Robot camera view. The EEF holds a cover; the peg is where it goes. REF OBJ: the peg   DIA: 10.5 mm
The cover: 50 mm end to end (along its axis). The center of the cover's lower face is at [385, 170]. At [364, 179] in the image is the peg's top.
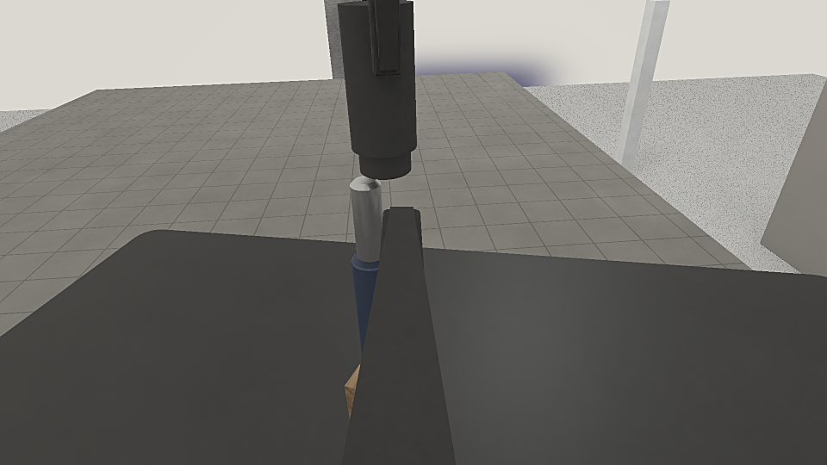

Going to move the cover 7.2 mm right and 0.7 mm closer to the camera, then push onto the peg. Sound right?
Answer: No. That move goes the wrong way. Shift the cover 7.2 mm left and 0.7 mm closer to the camera. Then guide it straight on.
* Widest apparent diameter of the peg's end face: 21 px
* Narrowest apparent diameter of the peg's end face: 8 px
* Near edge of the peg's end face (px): [364, 184]
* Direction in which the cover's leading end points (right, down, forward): [0.03, 0.87, 0.50]
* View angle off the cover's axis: 68°
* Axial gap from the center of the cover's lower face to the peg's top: 2.7 mm
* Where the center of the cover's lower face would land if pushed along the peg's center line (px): [386, 177]
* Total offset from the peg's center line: 7.2 mm
